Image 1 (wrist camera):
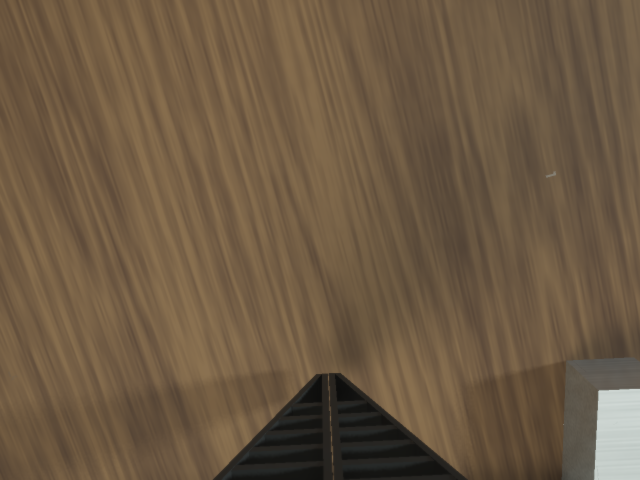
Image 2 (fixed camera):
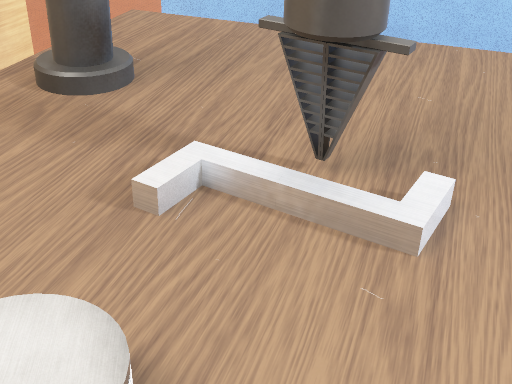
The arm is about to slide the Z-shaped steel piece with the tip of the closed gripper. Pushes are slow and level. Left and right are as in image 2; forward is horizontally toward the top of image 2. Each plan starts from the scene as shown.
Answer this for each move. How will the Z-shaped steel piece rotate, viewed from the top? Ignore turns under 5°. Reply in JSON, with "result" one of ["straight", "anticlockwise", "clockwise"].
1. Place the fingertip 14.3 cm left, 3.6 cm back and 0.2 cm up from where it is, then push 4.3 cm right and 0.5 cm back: {"result": "straight"}
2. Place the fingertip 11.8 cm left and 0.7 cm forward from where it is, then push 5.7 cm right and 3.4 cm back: {"result": "straight"}
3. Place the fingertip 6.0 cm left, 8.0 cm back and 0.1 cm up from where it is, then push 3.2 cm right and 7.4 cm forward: {"result": "clockwise"}
